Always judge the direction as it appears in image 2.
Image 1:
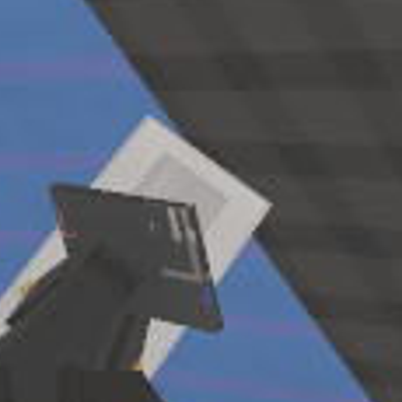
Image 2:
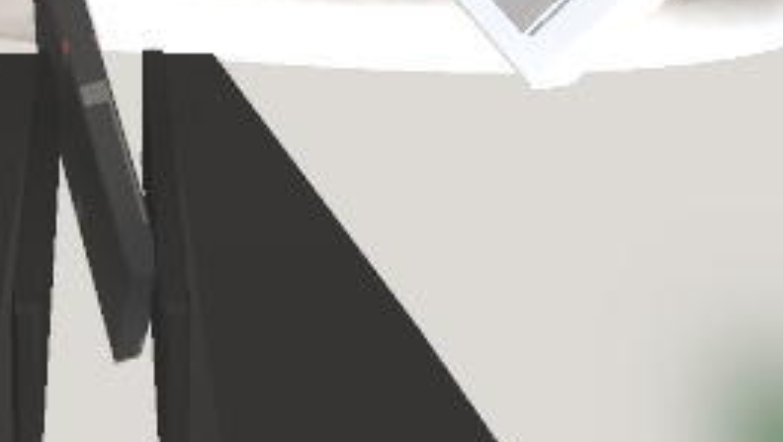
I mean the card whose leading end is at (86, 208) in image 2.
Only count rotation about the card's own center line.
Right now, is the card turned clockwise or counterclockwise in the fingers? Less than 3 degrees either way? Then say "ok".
Counterclockwise
